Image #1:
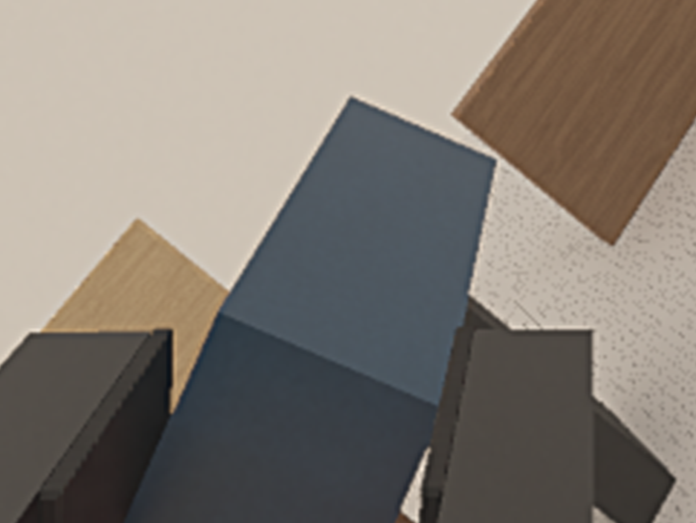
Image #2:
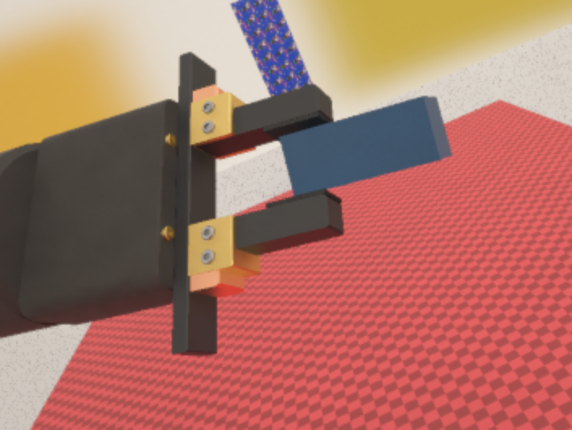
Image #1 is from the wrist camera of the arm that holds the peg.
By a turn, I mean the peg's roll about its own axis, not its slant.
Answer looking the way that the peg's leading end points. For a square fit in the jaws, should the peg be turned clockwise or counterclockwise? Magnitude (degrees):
counterclockwise, 23°
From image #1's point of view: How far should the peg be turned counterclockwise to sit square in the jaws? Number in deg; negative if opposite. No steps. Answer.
23
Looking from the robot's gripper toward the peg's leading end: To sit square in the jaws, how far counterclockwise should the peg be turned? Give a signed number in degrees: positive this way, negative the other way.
23
